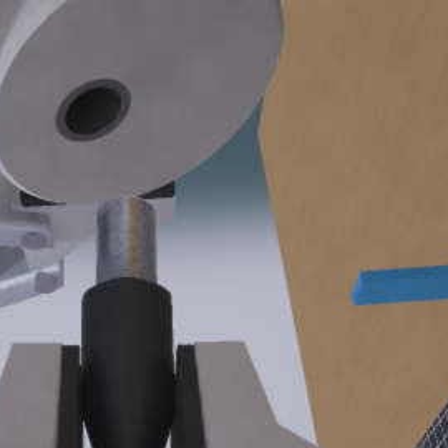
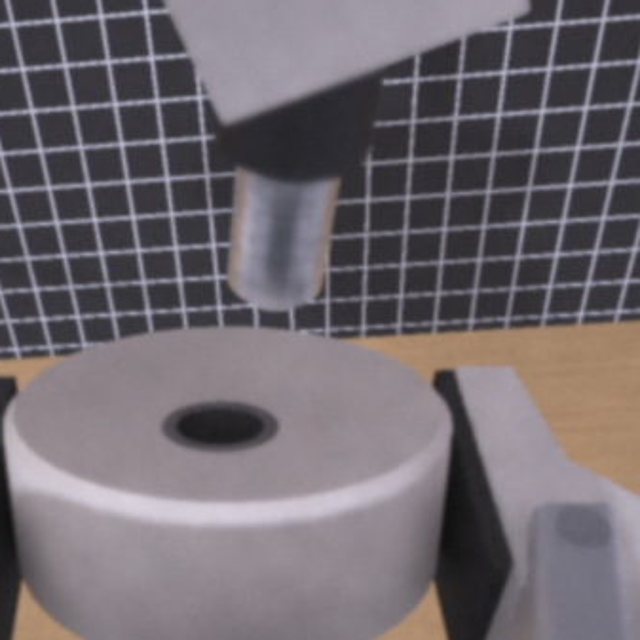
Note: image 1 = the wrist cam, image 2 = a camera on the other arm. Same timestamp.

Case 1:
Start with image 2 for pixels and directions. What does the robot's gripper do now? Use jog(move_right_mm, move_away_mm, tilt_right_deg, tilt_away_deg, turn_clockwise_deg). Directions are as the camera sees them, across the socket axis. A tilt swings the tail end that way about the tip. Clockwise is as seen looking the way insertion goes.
jog(-4.6, 0.3, -4, 20, 0)
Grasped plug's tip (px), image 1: (125, 206)
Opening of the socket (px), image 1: (93, 111)
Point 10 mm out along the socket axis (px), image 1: (119, 165)
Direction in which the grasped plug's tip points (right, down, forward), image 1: [0.00, -0.94, 0.33]
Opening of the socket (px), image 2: (220, 425)
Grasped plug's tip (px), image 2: (272, 290)
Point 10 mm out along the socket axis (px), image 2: (219, 322)
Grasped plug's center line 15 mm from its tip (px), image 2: (293, 128)
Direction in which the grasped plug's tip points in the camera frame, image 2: [-0.05, 0.70, 0.72]
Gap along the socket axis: 13 mm
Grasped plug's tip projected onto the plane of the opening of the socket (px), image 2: (270, 427)
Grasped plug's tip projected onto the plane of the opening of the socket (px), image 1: (92, 136)
